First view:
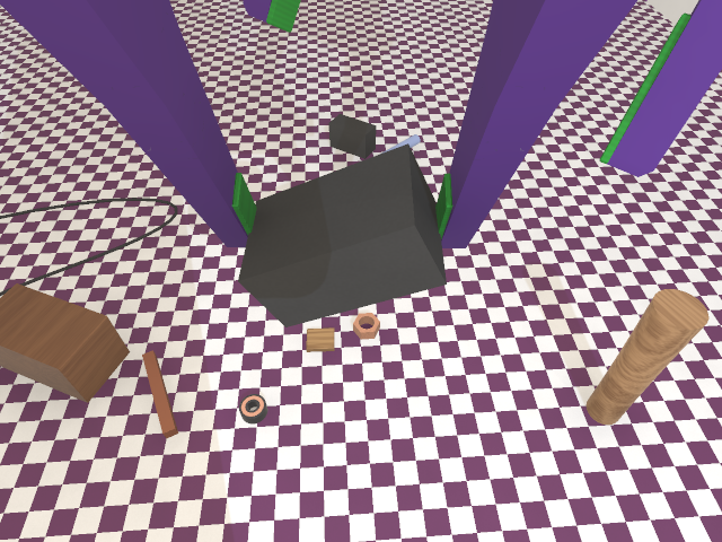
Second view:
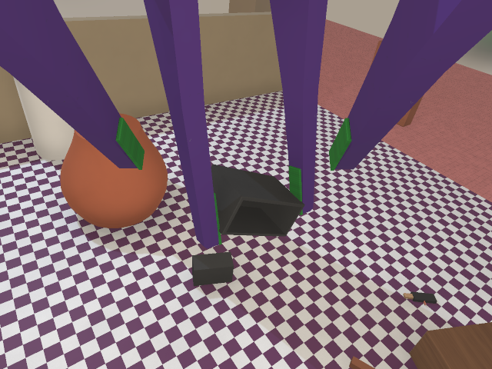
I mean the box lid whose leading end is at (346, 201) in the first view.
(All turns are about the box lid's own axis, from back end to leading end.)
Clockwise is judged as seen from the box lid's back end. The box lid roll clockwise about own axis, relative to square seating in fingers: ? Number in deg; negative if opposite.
-25
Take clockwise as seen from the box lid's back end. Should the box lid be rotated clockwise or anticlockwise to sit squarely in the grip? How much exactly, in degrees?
clockwise, 25 degrees
